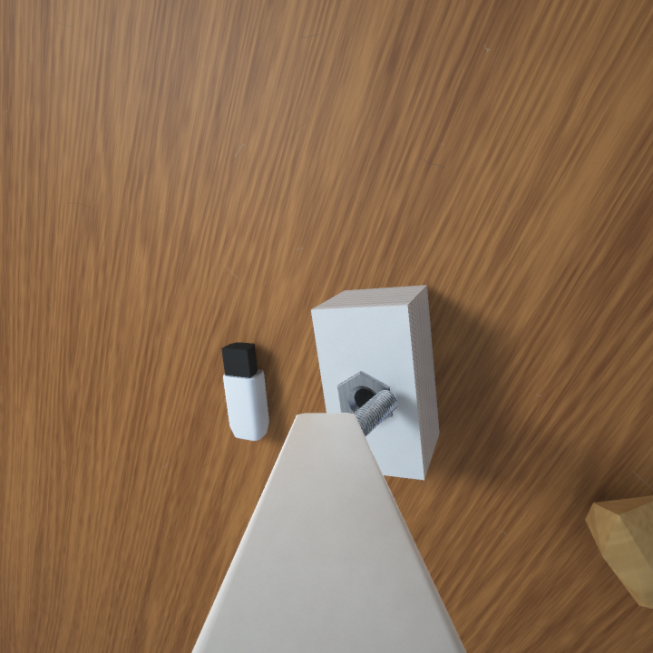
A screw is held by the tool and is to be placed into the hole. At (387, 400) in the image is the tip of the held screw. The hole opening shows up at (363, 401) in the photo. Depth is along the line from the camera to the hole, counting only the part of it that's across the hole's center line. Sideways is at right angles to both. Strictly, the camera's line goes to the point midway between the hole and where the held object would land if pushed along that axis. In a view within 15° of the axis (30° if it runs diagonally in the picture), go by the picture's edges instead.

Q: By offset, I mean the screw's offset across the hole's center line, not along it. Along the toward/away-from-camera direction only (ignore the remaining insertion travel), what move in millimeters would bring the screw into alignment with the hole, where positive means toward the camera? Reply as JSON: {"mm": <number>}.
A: {"mm": -8}
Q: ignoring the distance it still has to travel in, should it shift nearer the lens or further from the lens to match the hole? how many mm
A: further from the lens, 8 mm
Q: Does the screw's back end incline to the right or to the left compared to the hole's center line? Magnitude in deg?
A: Left, 10 degrees
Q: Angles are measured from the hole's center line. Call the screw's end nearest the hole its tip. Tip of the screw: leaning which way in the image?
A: Right
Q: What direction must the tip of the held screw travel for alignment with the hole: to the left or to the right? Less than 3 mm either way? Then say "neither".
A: Left
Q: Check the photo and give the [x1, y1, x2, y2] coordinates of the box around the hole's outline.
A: [352, 390, 374, 412]
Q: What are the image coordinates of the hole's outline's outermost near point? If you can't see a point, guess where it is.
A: (369, 393)
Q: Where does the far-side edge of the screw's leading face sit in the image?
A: (382, 407)
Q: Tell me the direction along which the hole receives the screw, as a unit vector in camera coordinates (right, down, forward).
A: [0.39, -0.28, 0.88]
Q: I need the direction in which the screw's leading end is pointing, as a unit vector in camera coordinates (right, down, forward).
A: [0.56, -0.25, 0.79]
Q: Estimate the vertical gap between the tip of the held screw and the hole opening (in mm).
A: 3 mm
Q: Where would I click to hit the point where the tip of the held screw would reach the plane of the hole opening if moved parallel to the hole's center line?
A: (389, 397)
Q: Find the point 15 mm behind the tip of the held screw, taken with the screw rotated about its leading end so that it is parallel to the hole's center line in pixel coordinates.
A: (374, 420)
